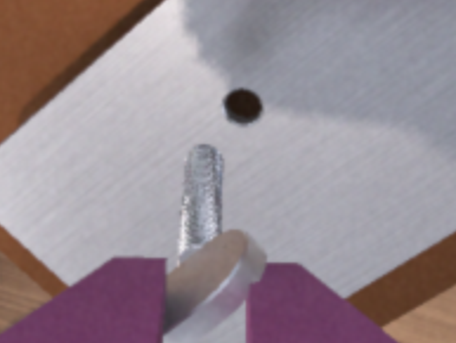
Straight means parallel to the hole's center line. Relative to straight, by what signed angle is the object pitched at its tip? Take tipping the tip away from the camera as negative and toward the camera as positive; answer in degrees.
-6°
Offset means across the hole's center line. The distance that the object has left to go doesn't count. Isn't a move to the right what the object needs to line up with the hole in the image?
Yes
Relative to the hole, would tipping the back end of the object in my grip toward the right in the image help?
No
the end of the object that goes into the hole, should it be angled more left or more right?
right
